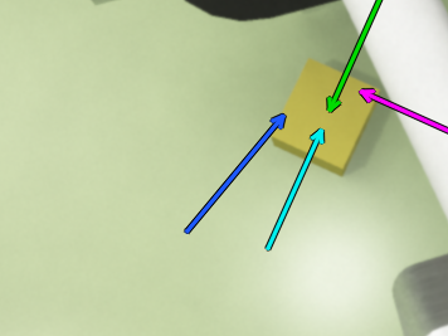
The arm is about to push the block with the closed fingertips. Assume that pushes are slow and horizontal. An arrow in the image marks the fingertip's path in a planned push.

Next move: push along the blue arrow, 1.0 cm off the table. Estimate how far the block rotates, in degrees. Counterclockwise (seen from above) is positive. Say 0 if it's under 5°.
-20
